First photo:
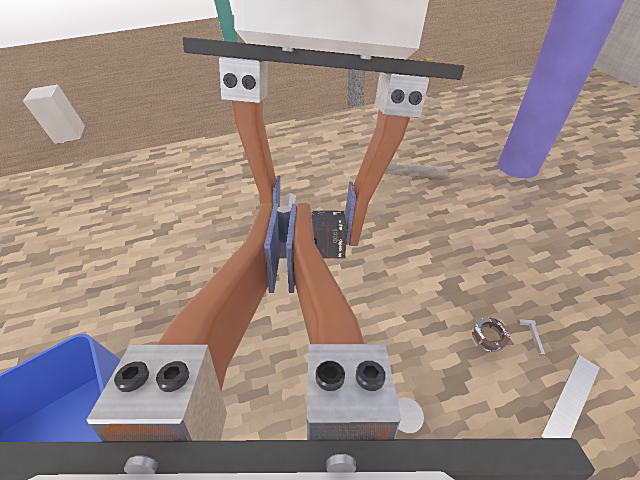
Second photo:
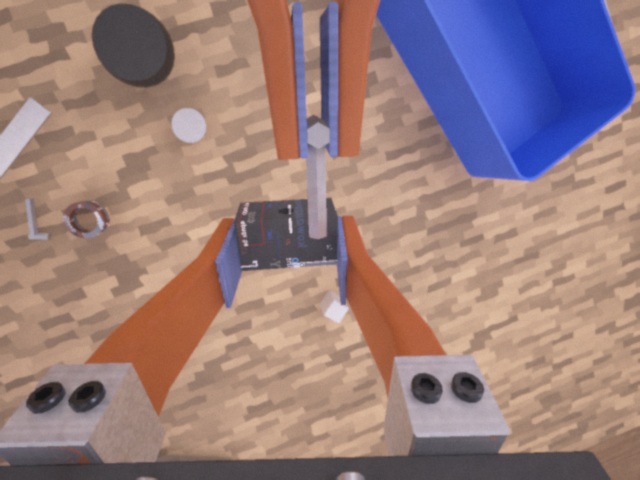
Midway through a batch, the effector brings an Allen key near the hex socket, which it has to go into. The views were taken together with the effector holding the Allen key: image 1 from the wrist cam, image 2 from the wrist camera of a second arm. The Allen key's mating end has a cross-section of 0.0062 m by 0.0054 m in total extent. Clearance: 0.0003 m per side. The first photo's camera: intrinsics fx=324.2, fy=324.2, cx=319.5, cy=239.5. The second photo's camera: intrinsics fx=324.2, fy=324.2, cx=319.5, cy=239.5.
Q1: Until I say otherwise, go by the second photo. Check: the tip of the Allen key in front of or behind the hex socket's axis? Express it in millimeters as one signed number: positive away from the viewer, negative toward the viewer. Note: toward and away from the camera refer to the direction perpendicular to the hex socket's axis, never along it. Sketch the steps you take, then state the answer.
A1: The second photo: tip at [317, 235], hex socket at [286, 210]
The first photo: tip at [290, 198], hex socket at [311, 241]
Let g be the gap along the axis, d the offset away from the second photo's camera, and s the offset to the right in the second photo
s ≈ 10.7 mm
In the second photo it looks -8.5 mm out along the axis: 0.92 g + 0.39 d - 0.02 s = -8.5
In the first photo it looks -21.7 mm out along the axis: 0.56 g + 0.83 d + 0.01 s = -21.7
Solving: g = 3.0 mm, d = -28.3 mm
=> -28.3
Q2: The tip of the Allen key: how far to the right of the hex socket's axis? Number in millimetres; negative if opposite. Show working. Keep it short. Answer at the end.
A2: Tip at [317, 235], hex socket at [286, 210]
Gap along the axis ≈ 2.9 mm
Pushed straight in, it lands at [317, 243]
Its miss has a component of 29.7 px to the right
Scale that way ≈ 2.77 px/mm
Offset = 29.7 / 2.77 = 10.7 mm
=> 10.7
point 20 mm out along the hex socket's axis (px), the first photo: [311, 263]
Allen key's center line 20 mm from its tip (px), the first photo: [287, 217]
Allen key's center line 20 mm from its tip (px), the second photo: [316, 174]
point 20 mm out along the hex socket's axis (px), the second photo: [282, 161]
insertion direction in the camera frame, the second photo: [0.02, 0.88, 0.47]
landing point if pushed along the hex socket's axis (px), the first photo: [291, 195]
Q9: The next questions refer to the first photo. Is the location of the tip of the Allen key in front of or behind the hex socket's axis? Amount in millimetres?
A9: 27.4 mm in front
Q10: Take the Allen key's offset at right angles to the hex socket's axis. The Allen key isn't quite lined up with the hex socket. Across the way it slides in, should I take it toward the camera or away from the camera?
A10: away
